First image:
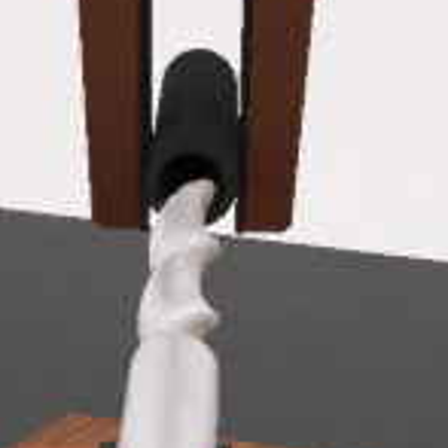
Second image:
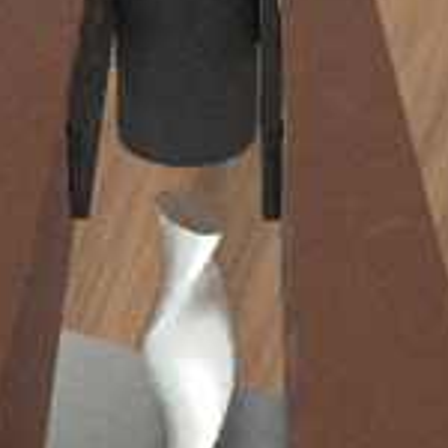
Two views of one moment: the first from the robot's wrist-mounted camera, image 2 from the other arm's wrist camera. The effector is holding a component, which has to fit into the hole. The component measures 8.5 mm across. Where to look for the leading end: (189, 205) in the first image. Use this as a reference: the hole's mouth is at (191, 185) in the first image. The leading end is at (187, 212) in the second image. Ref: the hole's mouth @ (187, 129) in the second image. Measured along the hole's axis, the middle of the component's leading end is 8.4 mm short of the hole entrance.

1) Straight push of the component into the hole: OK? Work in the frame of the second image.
Yes. It's lined up and straight, so push it straight in.
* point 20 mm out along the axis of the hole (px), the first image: (186, 237)
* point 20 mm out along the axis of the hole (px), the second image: (188, 320)
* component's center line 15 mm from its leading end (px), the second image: (188, 351)
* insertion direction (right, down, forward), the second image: [0.01, -0.92, -0.38]
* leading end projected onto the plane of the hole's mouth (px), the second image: (187, 129)
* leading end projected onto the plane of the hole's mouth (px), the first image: (191, 184)
